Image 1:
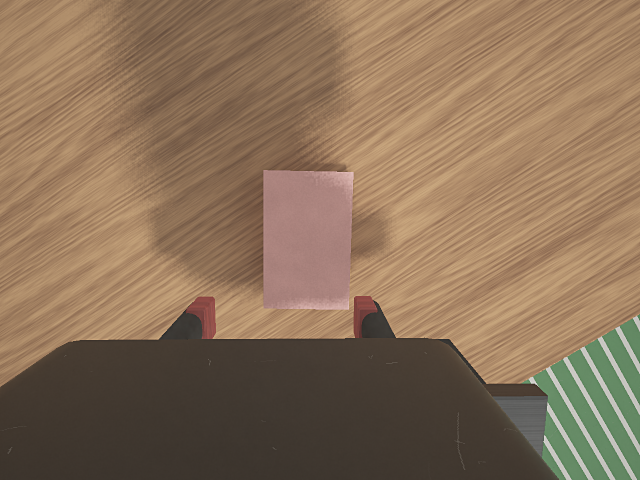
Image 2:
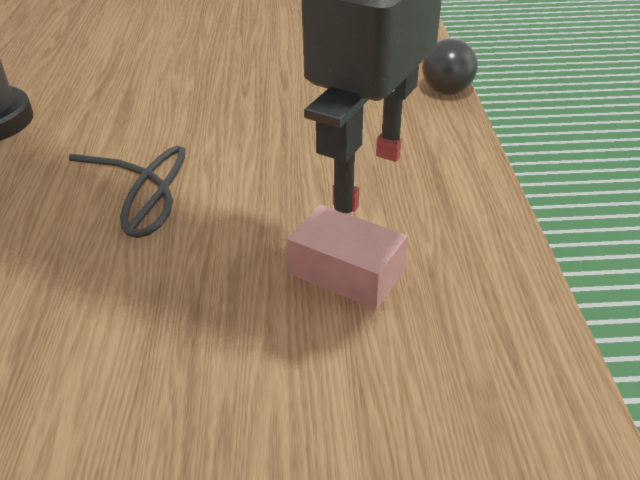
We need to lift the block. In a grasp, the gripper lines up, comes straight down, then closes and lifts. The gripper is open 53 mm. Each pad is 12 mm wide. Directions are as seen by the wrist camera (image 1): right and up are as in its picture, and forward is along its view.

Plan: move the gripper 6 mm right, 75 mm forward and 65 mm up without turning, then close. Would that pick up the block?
Yes

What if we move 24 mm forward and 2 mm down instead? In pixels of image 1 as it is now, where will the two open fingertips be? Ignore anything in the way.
[229, 310] and [349, 309]

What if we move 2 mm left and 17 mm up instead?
[210, 270] and [347, 270]
